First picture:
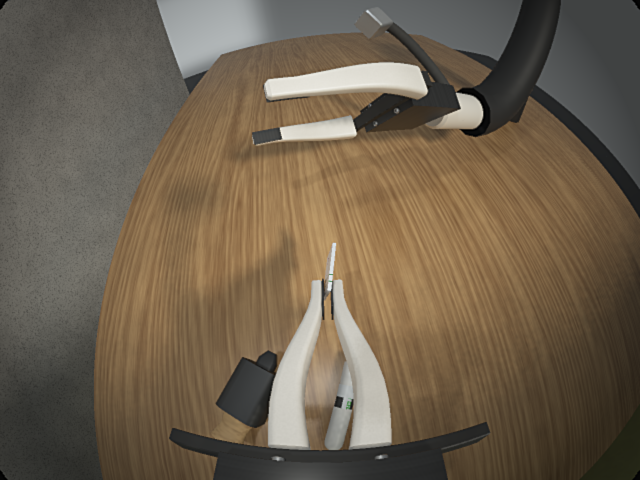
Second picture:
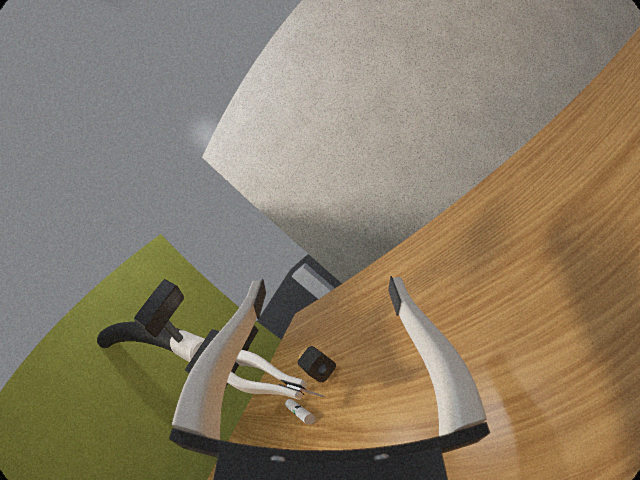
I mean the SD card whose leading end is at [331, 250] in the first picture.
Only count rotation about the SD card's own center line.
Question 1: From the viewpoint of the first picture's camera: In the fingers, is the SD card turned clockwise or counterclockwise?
clockwise
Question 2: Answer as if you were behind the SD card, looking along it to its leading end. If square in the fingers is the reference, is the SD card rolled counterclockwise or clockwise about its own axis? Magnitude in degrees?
9° clockwise
